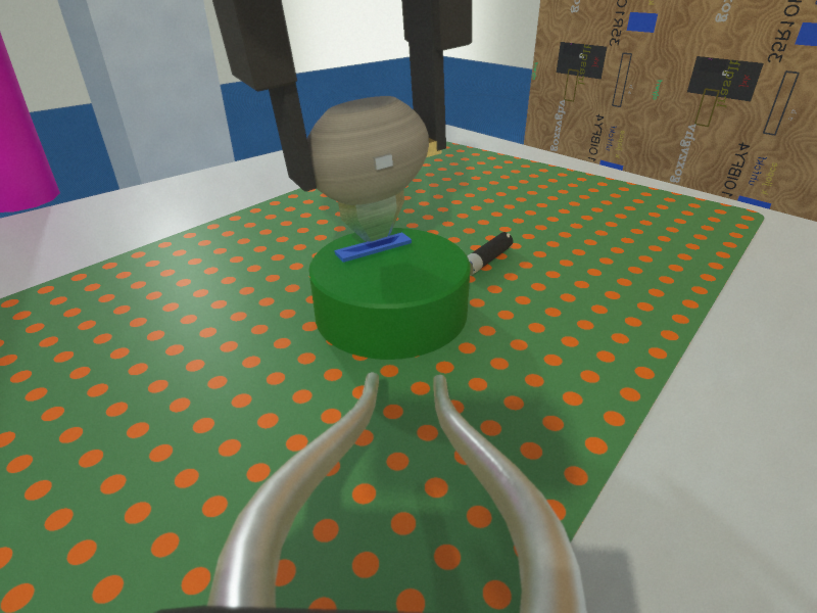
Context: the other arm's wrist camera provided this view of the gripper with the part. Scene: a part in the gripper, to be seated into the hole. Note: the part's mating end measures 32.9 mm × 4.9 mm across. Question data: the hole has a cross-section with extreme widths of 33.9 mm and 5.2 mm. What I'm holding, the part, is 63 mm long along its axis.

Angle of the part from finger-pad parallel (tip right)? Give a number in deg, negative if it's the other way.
0
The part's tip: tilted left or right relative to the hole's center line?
right
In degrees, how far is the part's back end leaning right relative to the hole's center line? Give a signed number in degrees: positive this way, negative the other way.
-4
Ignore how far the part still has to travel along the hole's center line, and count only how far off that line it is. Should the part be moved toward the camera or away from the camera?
away from the camera
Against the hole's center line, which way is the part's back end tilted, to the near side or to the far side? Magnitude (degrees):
near side, 4°
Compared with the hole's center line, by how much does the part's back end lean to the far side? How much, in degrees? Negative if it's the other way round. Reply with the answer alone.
-4
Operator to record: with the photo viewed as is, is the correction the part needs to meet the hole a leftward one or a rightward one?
Leftward
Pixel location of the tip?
(378, 238)
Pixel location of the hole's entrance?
(373, 244)
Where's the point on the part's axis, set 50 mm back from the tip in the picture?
(366, 136)
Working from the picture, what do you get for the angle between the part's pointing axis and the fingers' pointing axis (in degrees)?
0°
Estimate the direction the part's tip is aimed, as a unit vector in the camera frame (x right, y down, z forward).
[0.07, 0.79, 0.61]
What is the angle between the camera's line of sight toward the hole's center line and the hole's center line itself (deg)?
63°
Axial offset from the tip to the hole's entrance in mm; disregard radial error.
6 mm
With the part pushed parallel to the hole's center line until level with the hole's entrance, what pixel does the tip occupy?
(379, 248)
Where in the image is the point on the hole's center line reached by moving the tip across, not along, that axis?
(373, 234)
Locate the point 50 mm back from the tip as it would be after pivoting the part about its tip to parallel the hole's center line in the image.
(374, 133)
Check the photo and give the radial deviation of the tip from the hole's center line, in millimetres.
5 mm
